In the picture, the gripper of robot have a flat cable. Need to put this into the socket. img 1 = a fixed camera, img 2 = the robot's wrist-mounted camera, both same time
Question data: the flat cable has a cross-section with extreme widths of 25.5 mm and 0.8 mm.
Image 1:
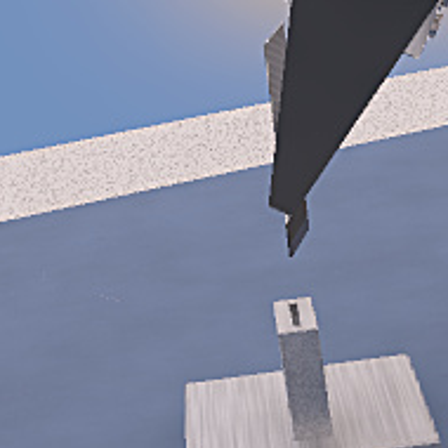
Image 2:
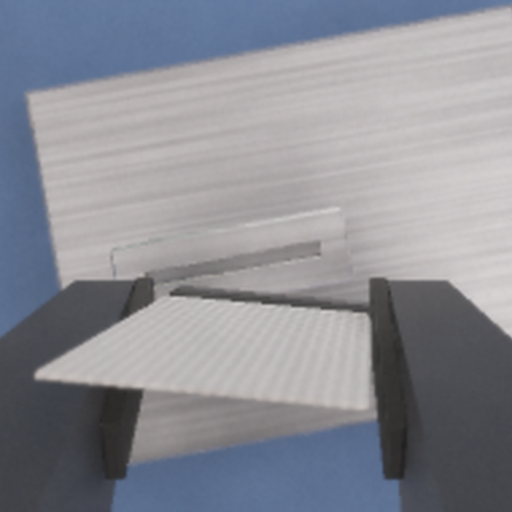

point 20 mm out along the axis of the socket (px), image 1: x=285, y=245
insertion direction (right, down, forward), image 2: [0.00, 0.01, 1.00]
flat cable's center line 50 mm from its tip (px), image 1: x=277, y=65
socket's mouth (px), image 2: x=231, y=264
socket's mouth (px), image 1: x=294, y=314

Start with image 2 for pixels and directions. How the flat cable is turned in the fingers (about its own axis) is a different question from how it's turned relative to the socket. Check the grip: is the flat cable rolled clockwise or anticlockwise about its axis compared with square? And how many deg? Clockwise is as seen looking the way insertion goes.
clockwise, 5°
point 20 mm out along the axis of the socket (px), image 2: x=222, y=273
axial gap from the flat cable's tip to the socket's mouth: 19 mm

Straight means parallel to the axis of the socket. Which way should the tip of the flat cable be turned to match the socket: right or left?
Left
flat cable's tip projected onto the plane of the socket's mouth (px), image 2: x=278, y=284
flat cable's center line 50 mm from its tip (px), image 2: x=217, y=368

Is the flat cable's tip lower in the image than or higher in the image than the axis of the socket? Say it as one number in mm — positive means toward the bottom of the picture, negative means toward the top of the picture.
3

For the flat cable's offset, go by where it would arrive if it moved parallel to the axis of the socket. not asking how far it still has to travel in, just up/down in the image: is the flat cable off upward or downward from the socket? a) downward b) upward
a
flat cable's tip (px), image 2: x=275, y=296
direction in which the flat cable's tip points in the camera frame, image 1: [0.07, 0.87, 0.49]
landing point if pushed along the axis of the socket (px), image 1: x=308, y=306
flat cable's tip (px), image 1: x=299, y=242
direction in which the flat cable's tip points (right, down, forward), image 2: [0.08, -0.02, 1.00]

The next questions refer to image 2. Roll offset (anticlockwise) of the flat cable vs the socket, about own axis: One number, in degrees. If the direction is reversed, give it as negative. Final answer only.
-15

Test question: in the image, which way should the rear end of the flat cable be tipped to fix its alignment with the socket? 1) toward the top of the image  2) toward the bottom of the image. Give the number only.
1
